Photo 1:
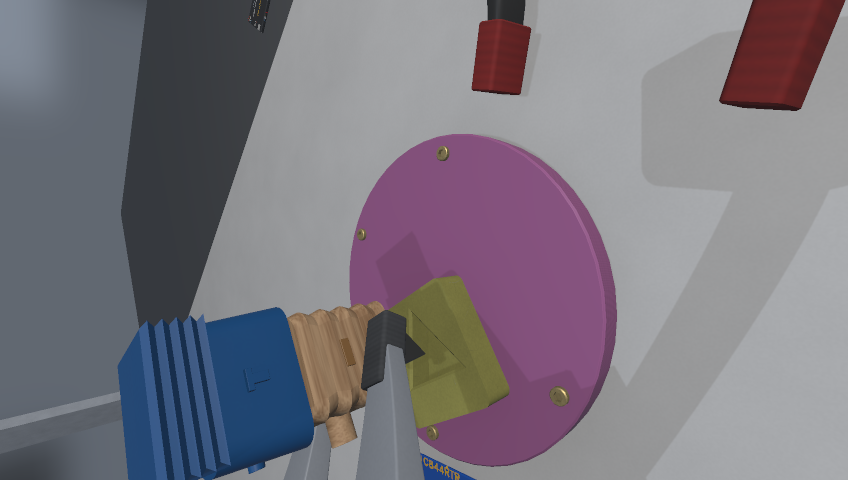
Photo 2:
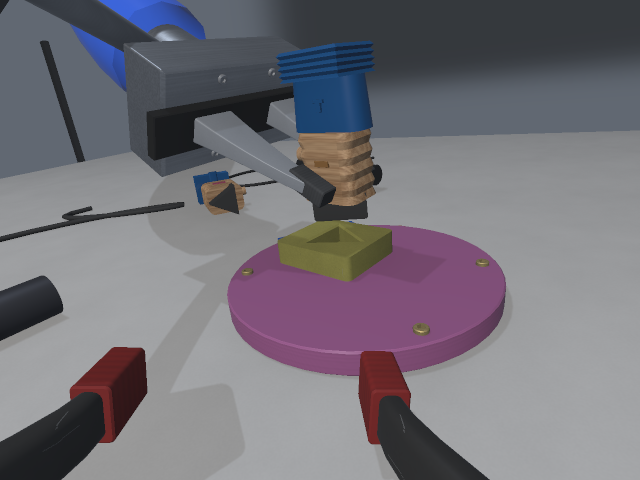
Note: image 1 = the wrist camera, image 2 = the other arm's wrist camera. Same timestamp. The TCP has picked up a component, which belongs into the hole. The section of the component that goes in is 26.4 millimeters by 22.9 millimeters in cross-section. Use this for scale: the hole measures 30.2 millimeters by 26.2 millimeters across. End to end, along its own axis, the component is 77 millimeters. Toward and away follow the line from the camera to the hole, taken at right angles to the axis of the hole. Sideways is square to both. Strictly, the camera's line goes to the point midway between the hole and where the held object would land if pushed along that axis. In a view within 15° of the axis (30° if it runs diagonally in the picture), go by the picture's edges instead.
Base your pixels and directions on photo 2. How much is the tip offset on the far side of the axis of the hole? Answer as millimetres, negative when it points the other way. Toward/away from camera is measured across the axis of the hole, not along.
-4

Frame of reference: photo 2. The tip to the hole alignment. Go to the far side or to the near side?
Far side
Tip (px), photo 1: (396, 345)
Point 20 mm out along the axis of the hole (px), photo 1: (385, 369)
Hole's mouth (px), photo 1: (426, 355)
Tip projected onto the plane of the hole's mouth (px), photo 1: (420, 338)

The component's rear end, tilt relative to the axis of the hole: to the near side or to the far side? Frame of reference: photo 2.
Near side

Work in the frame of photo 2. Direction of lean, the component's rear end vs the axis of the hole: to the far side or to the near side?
Near side
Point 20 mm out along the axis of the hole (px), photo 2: (331, 199)
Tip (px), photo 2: (342, 214)
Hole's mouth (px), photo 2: (334, 235)

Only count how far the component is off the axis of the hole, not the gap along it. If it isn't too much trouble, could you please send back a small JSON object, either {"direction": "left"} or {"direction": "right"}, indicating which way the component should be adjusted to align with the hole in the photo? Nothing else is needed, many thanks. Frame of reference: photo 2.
{"direction": "left"}
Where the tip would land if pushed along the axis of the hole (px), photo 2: (344, 237)
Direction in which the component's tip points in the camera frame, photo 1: [0.67, 0.01, 0.74]
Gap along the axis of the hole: 12 mm

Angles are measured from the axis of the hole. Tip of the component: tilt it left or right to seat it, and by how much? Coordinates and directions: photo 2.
Left by 2°
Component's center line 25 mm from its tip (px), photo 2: (337, 166)
